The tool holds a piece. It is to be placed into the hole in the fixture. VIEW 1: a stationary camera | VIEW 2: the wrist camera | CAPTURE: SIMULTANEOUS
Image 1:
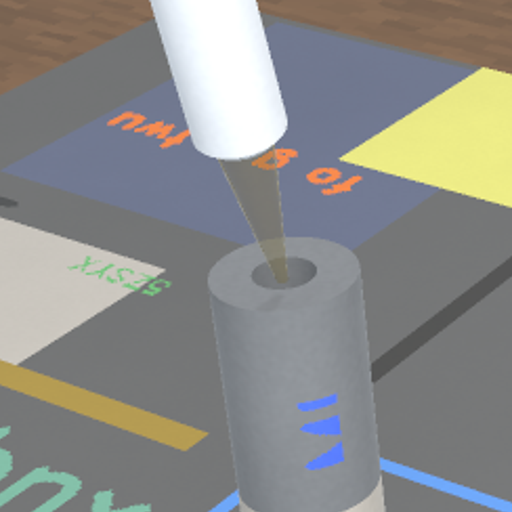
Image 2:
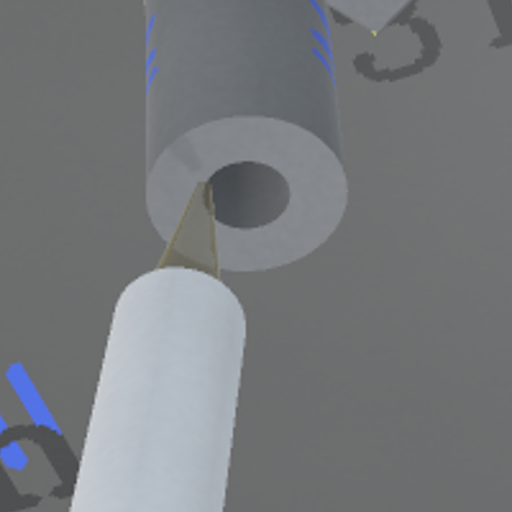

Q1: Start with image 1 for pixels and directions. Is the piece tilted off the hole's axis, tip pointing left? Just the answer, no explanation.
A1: no
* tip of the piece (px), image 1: [282, 279]
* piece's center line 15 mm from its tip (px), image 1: [246, 152]
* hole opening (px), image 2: [246, 195]
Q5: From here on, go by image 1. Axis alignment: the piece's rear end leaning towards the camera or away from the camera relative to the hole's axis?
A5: towards
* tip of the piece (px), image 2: [203, 188]
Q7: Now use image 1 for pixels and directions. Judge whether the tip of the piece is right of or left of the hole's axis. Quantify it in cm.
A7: 0.03 cm left
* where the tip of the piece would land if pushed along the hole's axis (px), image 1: [283, 291]
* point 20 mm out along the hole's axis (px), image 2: [258, 398]
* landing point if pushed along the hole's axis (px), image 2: [203, 176]
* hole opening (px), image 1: [284, 273]
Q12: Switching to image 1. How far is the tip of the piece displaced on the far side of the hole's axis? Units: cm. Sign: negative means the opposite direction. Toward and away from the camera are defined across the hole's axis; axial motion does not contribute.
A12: -0.35
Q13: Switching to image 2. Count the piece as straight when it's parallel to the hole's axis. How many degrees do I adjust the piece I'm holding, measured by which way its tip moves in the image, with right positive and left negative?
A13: -6°
